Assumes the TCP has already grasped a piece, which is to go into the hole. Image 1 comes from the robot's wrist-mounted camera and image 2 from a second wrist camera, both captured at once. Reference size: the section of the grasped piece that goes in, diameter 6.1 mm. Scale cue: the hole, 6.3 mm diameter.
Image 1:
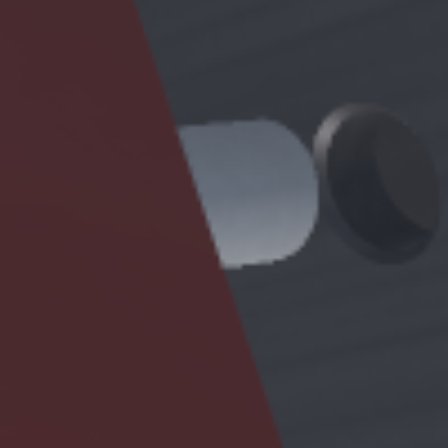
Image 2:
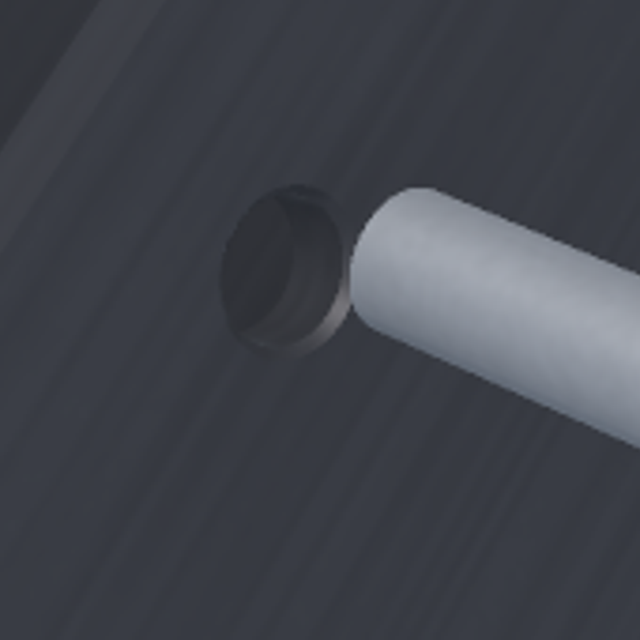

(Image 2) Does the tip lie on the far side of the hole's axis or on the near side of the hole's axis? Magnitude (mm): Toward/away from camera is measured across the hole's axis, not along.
far side, 2 mm

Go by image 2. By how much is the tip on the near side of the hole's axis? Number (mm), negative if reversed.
-2
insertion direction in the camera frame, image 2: [-0.79, -0.19, 0.58]
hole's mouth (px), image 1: [375, 183]
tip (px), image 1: [264, 190]
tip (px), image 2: [404, 259]
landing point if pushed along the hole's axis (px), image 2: [336, 243]
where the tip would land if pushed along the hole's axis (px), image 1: [329, 166]
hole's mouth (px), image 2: [290, 272]

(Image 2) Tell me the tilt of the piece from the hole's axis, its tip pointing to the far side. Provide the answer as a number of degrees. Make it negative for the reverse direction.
-7

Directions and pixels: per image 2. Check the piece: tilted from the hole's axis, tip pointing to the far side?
no
